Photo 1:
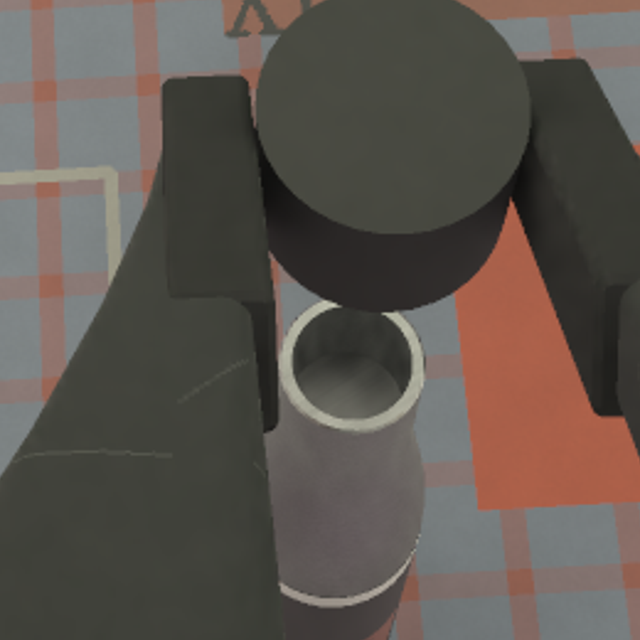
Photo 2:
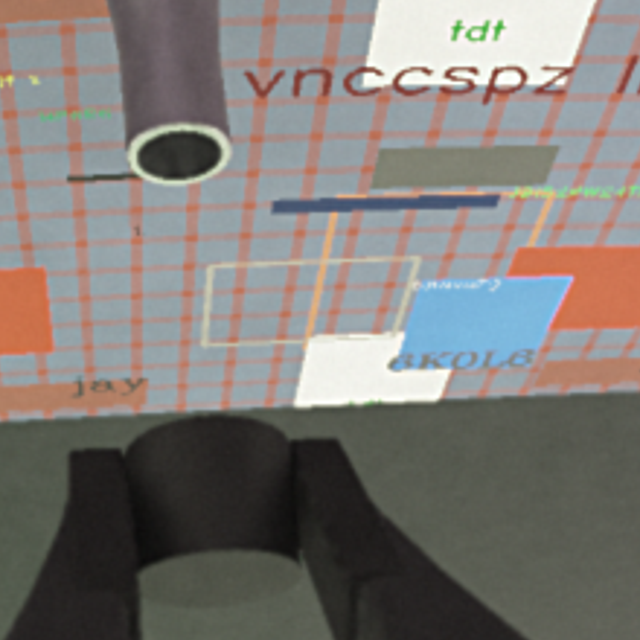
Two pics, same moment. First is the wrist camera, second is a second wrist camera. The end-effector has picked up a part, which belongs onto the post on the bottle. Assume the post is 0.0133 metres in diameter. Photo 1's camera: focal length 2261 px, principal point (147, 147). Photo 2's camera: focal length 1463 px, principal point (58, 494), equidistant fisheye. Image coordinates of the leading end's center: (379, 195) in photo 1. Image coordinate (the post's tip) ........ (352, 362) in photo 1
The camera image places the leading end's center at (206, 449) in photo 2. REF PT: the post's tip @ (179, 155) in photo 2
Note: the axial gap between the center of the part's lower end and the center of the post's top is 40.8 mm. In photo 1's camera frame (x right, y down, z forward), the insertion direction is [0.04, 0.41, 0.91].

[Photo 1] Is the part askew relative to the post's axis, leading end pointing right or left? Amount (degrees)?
0°

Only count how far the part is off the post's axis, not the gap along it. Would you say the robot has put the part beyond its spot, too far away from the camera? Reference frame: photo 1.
No

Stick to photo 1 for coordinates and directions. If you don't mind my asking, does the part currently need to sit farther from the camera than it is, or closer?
farther

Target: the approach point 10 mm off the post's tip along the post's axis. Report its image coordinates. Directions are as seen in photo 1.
(357, 324)

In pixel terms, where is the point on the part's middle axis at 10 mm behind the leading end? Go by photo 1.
(387, 139)

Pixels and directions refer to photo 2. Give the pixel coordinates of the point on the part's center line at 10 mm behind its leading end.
(213, 533)

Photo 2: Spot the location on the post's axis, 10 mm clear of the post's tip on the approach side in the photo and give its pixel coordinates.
(185, 222)

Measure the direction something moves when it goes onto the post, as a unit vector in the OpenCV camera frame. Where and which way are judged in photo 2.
[-0.04, -0.92, 0.38]

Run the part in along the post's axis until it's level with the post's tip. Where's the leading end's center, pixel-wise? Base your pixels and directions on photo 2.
(179, 152)

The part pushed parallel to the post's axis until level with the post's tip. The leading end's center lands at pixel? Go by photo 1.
(353, 370)
